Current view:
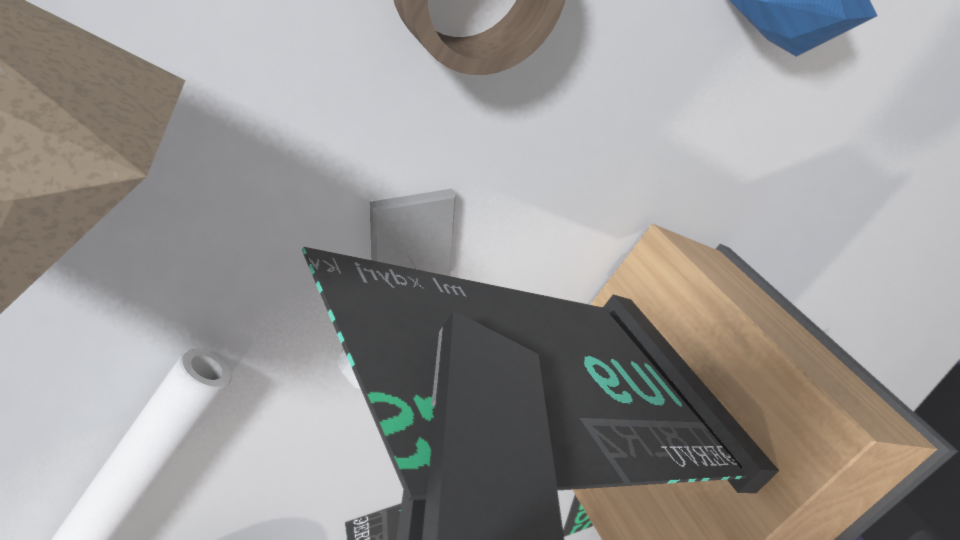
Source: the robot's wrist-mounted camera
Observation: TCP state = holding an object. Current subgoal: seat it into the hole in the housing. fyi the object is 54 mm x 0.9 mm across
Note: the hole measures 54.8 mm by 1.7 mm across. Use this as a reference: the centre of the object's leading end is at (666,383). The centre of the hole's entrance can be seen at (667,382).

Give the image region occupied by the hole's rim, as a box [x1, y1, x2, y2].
[609, 310, 740, 470]
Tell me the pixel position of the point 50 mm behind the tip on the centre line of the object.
(513,368)
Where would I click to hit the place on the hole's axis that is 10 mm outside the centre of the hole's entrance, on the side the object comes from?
(643,377)
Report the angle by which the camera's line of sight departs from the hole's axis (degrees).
35.2°
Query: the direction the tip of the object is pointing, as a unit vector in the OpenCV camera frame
[0.75, 0.17, 0.64]
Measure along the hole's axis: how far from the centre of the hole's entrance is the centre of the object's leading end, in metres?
0.0094 m
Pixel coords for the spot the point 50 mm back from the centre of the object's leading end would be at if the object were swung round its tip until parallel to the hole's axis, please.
(510,356)
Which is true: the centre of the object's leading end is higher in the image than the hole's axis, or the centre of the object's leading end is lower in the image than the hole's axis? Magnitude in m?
Lower, 0.0004 m
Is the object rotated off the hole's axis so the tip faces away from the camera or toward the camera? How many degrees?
Away, 1.6°
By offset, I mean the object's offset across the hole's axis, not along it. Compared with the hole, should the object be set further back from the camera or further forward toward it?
Further back
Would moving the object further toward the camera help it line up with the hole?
No
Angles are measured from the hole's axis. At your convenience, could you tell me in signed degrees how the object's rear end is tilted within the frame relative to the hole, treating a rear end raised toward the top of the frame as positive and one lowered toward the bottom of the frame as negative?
-2.4°
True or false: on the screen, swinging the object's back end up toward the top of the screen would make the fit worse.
False
